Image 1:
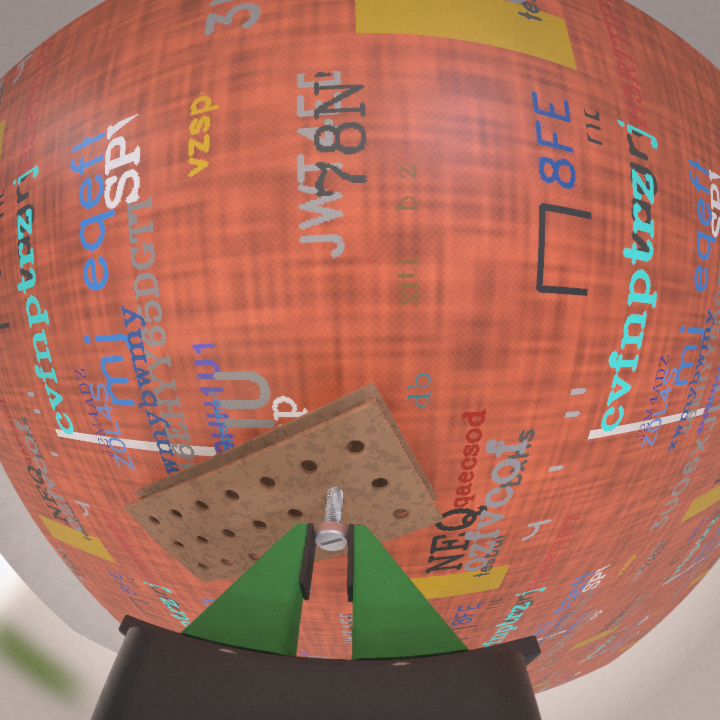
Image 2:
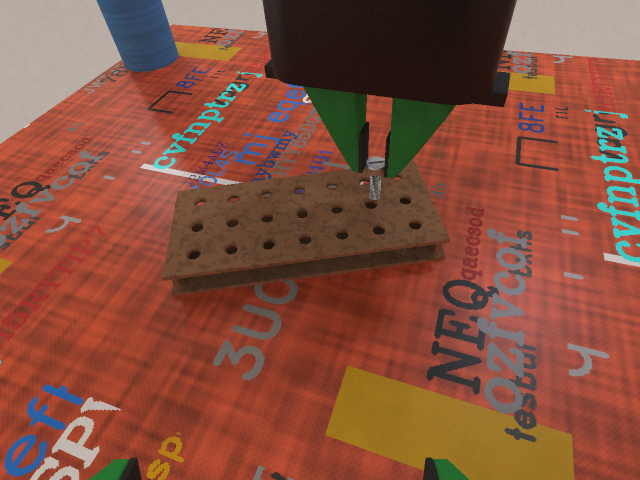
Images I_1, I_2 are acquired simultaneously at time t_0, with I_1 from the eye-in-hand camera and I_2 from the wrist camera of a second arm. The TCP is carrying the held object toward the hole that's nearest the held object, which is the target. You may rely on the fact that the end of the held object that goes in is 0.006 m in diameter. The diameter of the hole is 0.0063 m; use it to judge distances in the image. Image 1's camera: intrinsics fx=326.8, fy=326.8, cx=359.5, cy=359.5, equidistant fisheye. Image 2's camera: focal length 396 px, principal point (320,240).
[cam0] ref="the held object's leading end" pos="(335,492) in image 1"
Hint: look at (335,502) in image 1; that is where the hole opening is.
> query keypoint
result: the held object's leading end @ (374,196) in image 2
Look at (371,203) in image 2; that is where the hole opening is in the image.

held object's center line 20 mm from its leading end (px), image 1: (331,532)
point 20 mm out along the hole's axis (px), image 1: (332,541)
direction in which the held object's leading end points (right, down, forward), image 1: [0.00, -0.35, 0.94]
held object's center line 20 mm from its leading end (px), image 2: (375,168)
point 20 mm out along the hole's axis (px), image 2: (372,175)
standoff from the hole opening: 0 mm
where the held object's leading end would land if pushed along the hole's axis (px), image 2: (374,197)
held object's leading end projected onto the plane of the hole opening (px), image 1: (335,492)
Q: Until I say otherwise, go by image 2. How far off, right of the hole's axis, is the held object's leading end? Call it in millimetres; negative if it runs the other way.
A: 2
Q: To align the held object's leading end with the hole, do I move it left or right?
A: left
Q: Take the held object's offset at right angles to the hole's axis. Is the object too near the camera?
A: No
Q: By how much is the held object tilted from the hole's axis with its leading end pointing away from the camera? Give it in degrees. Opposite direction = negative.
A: 1
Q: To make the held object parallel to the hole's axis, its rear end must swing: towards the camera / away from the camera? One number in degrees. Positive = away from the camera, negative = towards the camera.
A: 1
